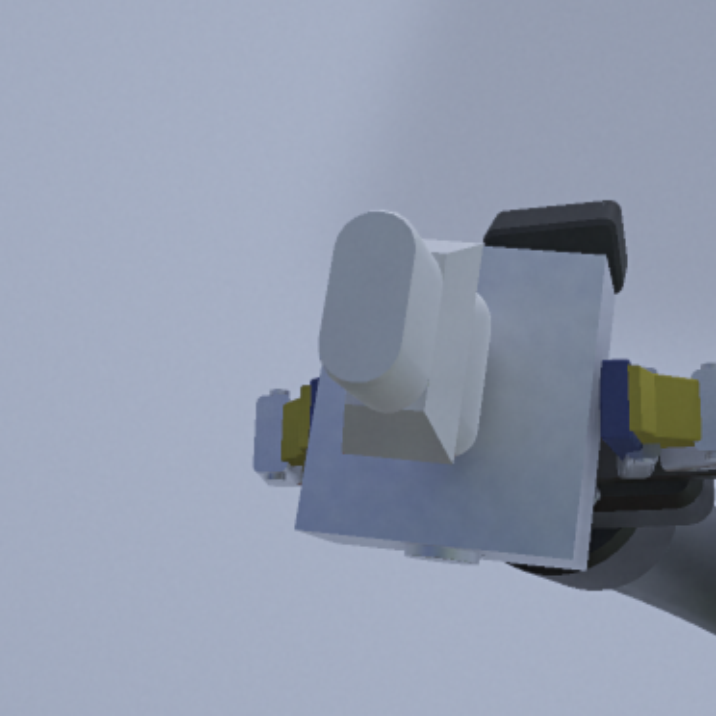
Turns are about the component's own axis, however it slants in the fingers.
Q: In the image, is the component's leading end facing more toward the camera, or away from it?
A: Toward
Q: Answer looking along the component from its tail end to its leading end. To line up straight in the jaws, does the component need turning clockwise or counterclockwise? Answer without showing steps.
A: Clockwise
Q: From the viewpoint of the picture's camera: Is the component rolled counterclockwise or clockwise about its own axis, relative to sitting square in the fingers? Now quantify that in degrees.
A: Clockwise, 8°
